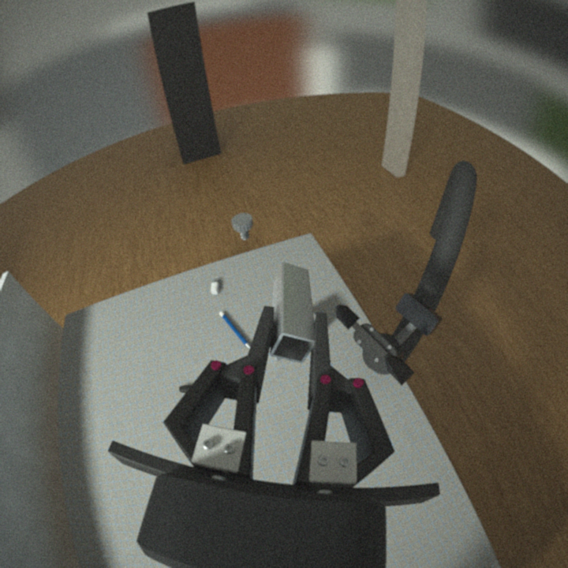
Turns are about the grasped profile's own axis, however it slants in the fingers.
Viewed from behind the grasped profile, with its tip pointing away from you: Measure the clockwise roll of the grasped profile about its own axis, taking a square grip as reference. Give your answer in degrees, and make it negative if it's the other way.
17

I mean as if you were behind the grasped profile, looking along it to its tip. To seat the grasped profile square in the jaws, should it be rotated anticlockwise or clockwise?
Anticlockwise

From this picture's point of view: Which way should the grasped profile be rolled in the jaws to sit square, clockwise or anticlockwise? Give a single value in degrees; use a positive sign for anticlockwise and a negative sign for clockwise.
17
